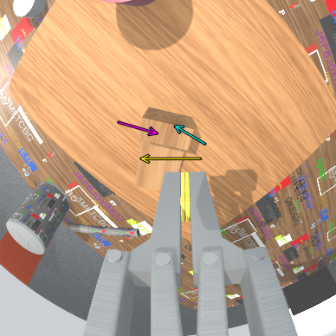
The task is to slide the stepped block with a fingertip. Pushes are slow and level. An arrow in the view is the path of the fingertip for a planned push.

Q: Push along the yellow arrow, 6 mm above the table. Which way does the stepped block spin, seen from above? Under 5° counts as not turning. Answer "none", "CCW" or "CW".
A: CW
